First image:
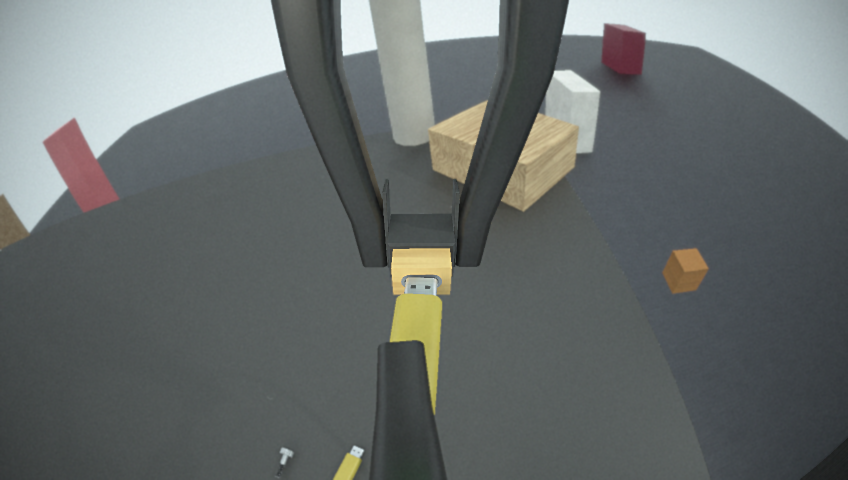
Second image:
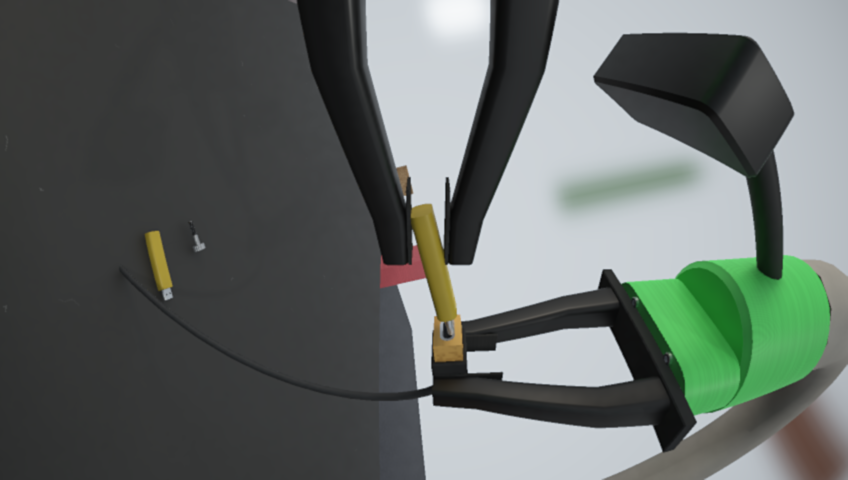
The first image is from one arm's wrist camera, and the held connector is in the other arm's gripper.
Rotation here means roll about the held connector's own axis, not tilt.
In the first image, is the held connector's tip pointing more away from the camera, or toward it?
away

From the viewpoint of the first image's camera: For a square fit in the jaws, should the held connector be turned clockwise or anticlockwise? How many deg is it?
1.2 degrees anticlockwise
